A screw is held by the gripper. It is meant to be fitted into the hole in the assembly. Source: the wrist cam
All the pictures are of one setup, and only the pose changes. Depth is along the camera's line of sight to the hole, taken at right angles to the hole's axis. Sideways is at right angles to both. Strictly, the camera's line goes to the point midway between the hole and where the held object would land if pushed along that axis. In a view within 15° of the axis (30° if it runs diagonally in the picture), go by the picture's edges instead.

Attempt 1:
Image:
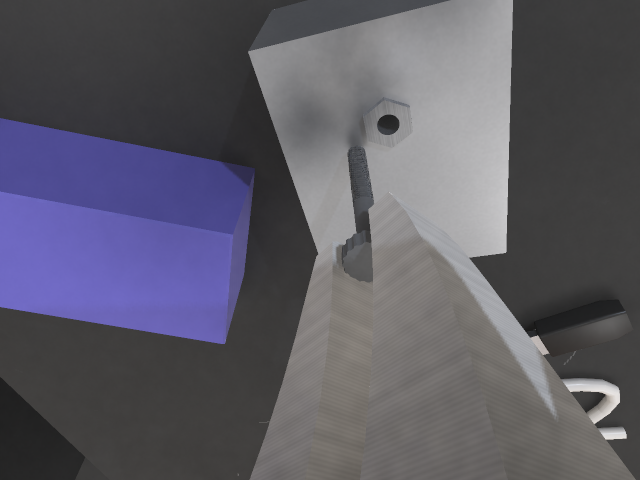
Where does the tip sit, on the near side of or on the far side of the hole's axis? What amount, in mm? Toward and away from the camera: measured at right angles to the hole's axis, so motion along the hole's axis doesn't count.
far side, 5.6 mm
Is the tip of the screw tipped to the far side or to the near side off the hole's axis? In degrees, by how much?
near side, 3°
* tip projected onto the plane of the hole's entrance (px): [356, 151]

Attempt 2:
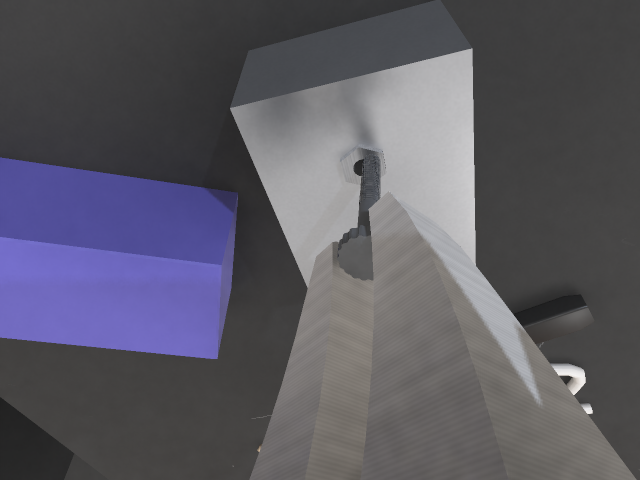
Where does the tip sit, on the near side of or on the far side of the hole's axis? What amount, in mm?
near side, 1.5 mm
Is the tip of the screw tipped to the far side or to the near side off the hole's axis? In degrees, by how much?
far side, 7°
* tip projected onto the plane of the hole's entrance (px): [371, 160]

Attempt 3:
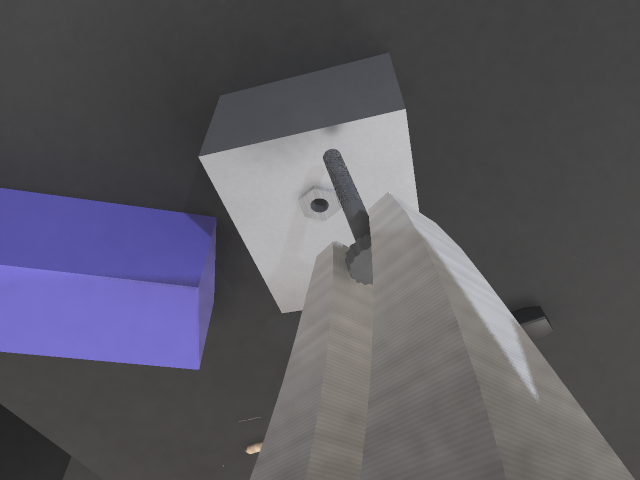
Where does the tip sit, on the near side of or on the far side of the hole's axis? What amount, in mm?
near side, 17.6 mm
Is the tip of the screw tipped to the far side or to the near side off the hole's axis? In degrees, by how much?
far side, 1°
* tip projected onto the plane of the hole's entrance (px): [331, 144]

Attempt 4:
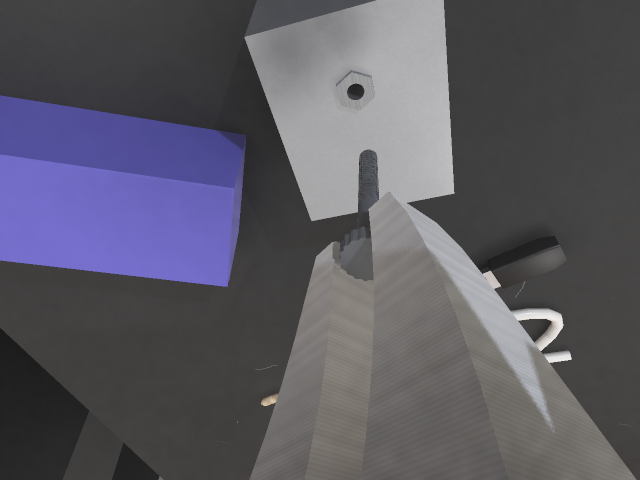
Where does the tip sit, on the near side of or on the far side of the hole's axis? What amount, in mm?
far side, 1.0 mm
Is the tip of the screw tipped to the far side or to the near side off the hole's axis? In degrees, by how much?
far side, 5°
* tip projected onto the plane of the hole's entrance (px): [359, 94]

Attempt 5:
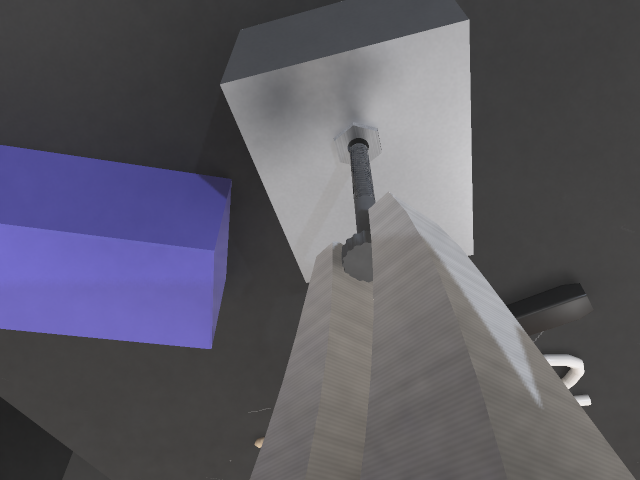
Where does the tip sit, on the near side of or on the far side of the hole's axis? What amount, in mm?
0.0 mm
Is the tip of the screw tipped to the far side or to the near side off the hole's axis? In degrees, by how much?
0°
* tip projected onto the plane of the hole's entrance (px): [358, 147]

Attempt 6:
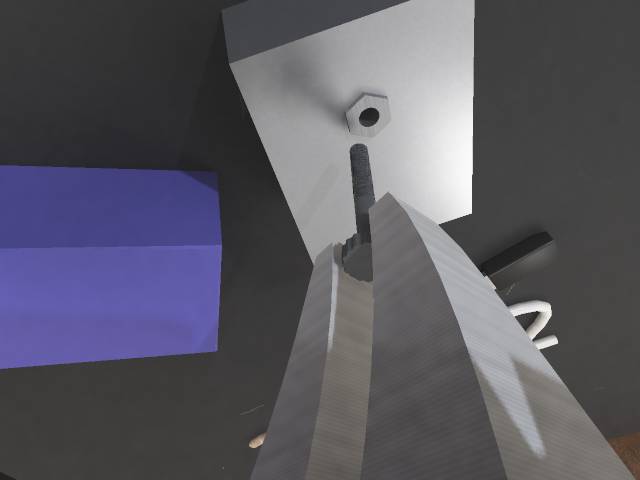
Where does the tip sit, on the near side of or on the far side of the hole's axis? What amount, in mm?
far side, 2.5 mm
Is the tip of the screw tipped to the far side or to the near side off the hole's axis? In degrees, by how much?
far side, 6°
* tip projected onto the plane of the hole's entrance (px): [352, 137]

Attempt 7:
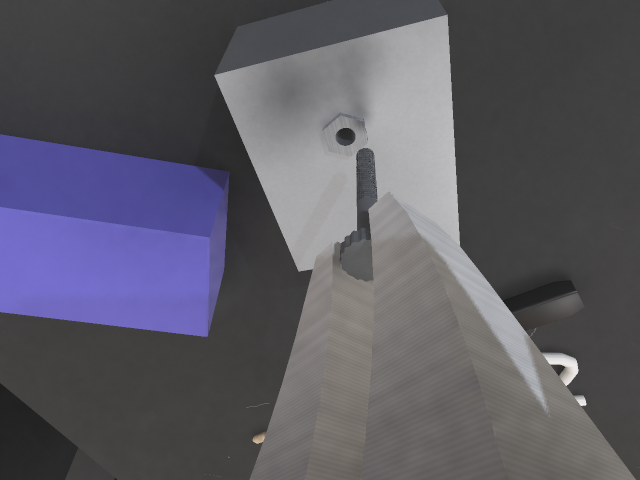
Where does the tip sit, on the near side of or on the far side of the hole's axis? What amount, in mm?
far side, 0.9 mm
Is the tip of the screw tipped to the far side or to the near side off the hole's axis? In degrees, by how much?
far side, 2°
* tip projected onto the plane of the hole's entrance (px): [363, 138]

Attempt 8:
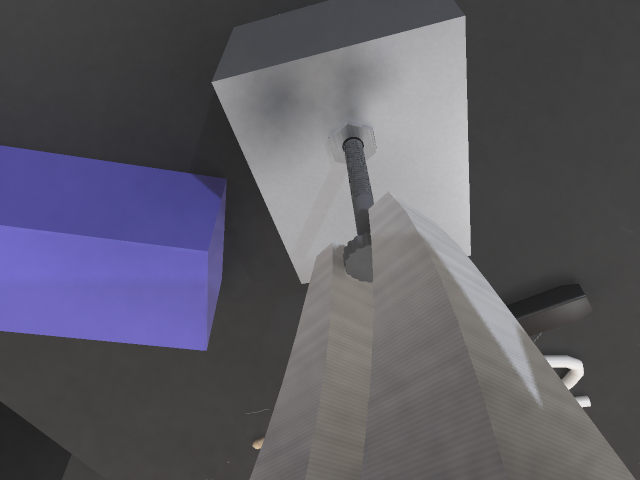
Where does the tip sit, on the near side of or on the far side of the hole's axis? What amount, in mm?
near side, 0.1 mm
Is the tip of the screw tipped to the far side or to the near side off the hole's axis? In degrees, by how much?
near side, 3°
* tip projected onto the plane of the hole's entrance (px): [353, 145]
